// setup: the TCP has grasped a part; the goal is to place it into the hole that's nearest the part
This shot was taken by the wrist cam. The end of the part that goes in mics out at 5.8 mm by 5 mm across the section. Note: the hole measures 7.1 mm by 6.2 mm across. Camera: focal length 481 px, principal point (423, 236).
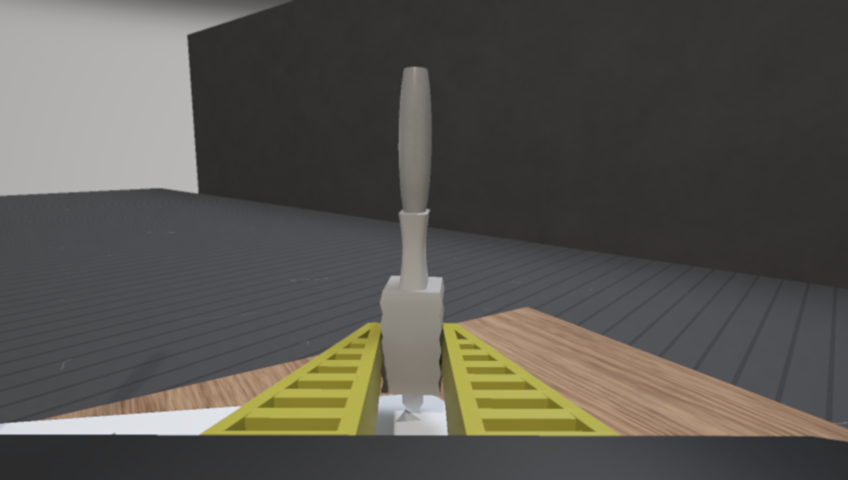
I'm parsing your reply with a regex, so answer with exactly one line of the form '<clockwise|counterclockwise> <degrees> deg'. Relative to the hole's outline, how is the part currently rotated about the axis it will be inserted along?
clockwise 13.9 deg

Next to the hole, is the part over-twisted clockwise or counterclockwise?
clockwise

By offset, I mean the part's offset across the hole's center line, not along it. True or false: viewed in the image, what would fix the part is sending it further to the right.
False
